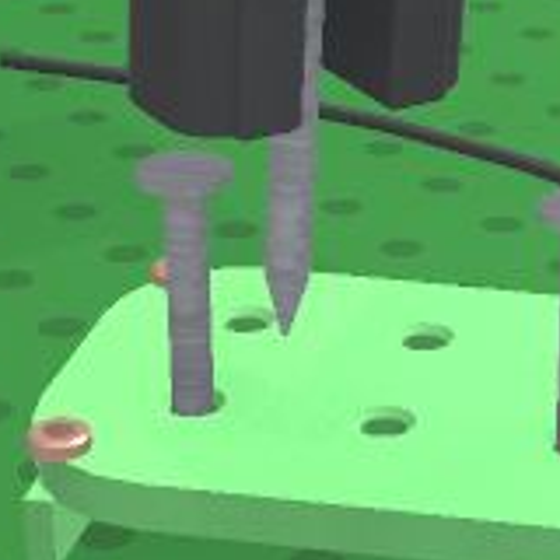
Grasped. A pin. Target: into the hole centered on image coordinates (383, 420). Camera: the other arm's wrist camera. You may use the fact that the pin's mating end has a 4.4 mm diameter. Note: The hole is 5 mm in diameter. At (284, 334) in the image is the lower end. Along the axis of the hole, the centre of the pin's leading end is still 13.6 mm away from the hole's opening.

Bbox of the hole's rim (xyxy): [359, 409, 407, 431]
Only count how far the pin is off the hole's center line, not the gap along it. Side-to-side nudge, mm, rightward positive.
9.8 mm
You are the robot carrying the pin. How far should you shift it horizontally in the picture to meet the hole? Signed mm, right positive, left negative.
+9.8 mm
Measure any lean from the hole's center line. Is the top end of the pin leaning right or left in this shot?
Right.
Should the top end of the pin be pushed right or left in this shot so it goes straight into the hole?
Left.
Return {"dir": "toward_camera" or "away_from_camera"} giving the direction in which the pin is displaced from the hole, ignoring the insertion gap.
{"dir": "toward_camera"}
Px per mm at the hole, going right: 9.7
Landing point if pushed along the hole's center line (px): (287, 456)
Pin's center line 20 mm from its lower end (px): (292, 148)
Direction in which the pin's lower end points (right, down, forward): [-0.11, 0.87, 0.47]
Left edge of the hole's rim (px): (359, 420)
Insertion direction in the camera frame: [-0.05, 0.89, 0.44]
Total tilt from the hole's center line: 4°
